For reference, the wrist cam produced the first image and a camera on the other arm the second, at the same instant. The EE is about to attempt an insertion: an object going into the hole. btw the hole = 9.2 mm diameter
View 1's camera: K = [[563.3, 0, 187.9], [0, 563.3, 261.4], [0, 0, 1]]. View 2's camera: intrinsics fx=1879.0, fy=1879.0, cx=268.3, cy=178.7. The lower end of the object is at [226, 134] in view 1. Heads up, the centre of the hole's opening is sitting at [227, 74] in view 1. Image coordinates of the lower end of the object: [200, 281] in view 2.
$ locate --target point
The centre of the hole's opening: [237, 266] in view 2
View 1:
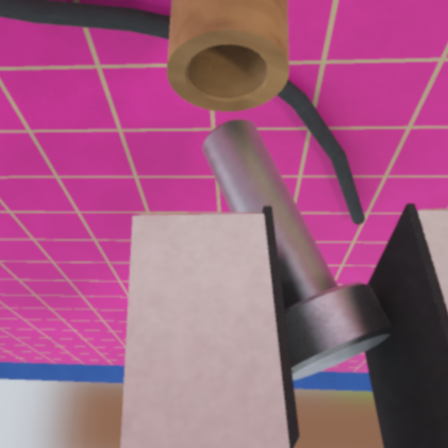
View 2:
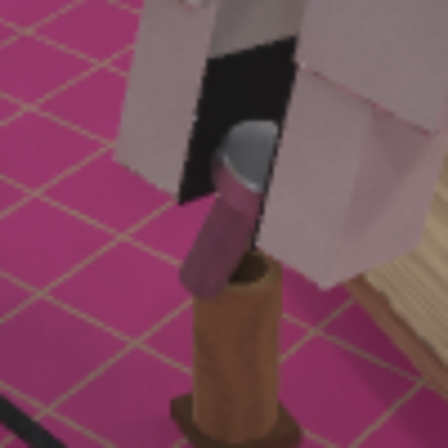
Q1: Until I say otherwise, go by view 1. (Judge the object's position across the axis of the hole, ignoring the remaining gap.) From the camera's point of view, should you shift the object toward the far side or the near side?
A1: The near side
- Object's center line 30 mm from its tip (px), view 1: [332, 350]
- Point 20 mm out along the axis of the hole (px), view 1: [223, 234]
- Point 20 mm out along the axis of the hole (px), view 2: [238, 158]
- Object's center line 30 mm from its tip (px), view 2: [265, 159]
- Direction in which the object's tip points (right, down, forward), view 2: [-0.33, 0.60, 0.73]
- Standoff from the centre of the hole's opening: 0.0022 m
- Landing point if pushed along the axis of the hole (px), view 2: [200, 292]
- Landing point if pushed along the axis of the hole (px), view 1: [227, 120]

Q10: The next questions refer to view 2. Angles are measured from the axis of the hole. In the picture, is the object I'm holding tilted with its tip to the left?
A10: Yes

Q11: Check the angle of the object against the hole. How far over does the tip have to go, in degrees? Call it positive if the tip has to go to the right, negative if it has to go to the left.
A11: +18°
